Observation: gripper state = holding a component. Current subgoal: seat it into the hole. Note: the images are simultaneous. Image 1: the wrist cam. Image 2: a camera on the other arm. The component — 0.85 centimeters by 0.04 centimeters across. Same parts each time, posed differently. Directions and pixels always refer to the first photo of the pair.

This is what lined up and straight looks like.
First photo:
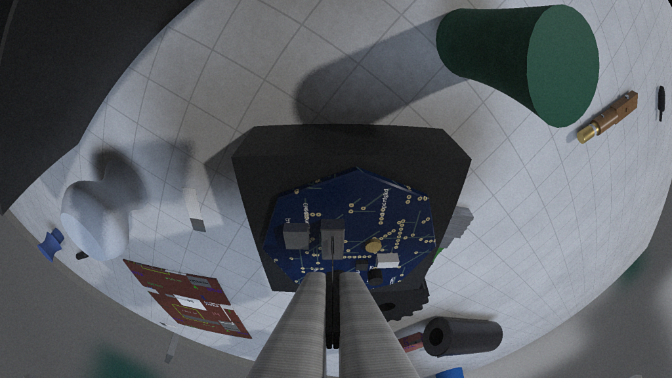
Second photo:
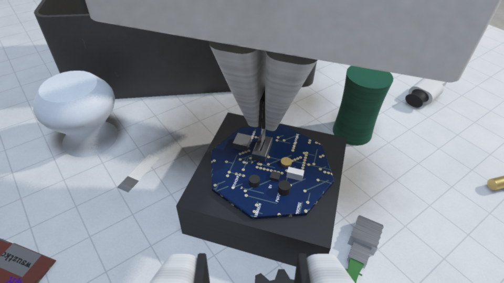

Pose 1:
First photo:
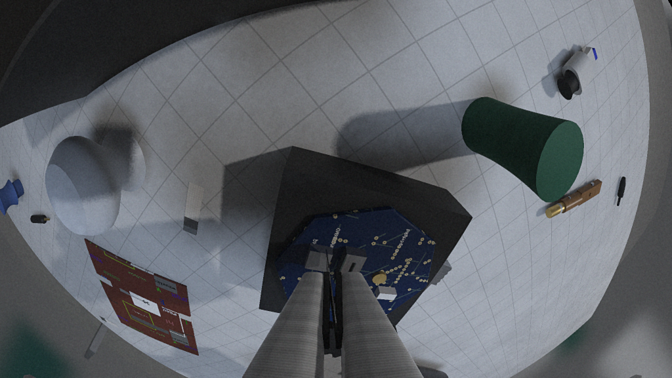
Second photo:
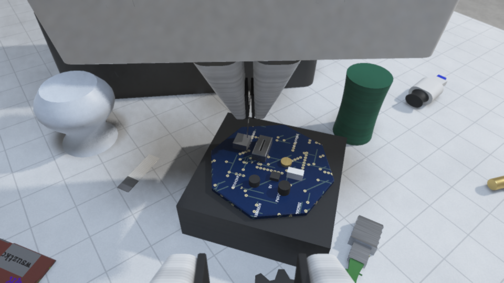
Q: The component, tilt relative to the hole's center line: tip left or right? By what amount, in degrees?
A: 3 deg left

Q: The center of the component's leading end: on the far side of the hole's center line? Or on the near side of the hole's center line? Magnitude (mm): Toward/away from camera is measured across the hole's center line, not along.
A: 8.5 mm to the near side

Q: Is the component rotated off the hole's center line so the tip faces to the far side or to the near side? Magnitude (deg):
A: 7 deg to the far side

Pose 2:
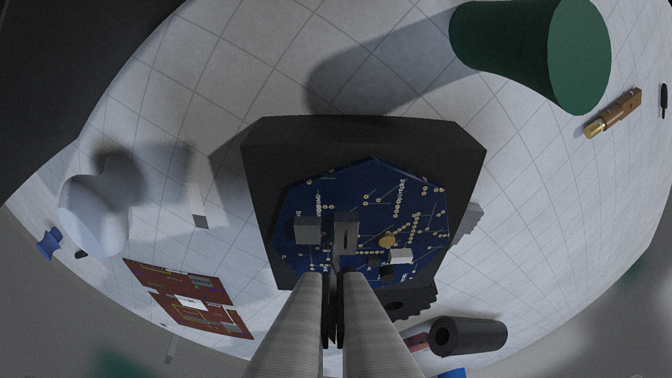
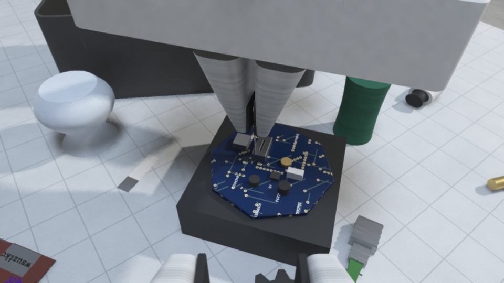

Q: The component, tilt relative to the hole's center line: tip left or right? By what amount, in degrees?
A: 3 deg right

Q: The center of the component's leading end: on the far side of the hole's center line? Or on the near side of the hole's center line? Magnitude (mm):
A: 4.7 mm to the far side

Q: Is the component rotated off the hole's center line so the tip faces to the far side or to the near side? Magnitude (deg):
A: 2 deg to the far side

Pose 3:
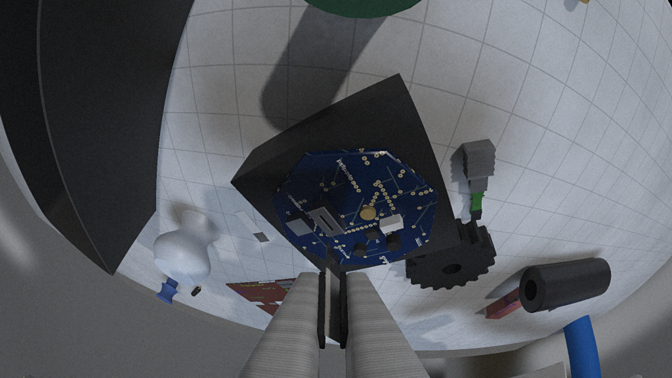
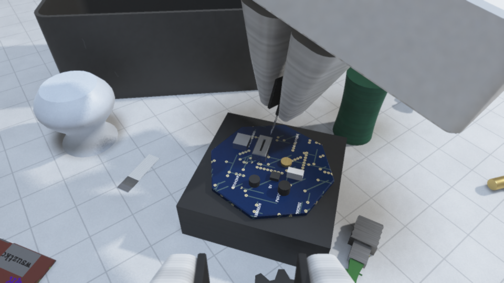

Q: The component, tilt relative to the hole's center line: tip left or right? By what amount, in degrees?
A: 7 deg left

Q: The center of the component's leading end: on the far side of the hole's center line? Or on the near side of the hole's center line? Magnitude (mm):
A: 2.9 mm to the near side

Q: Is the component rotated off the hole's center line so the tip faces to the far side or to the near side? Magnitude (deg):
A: 6 deg to the far side

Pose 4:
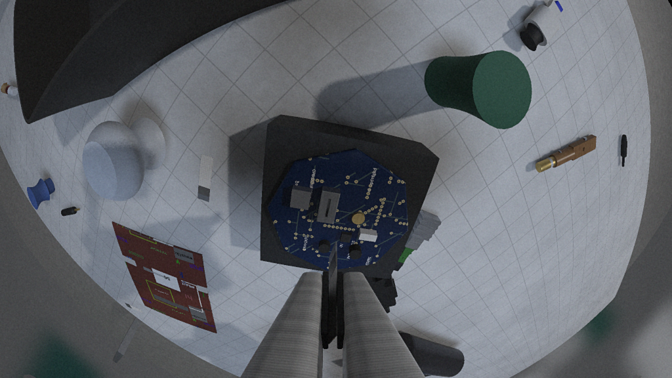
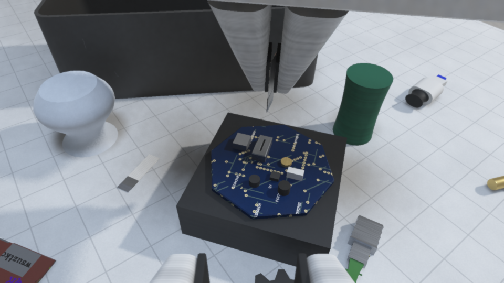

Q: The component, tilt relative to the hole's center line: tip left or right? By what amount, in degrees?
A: 1 deg left

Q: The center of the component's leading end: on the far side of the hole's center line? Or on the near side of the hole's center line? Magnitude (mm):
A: 0.3 mm to the near side

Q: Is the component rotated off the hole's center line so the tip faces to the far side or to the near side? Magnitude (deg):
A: 9 deg to the near side
